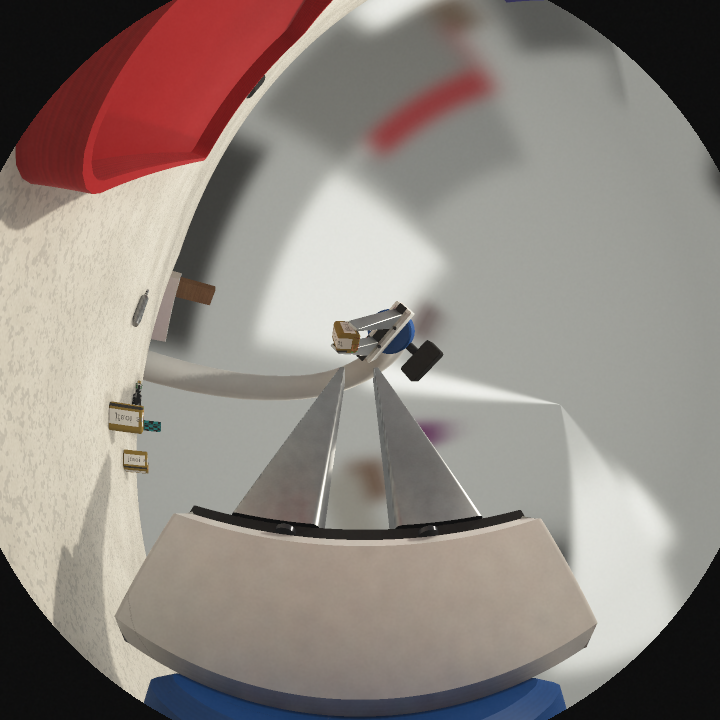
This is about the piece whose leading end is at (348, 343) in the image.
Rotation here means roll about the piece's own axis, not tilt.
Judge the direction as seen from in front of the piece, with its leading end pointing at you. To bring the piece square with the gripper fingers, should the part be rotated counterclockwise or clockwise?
clockwise
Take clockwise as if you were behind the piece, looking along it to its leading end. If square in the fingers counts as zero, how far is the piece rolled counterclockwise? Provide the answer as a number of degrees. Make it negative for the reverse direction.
-28.7
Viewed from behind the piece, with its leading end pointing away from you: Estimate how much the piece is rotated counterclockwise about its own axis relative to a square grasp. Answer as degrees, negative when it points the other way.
-28.7
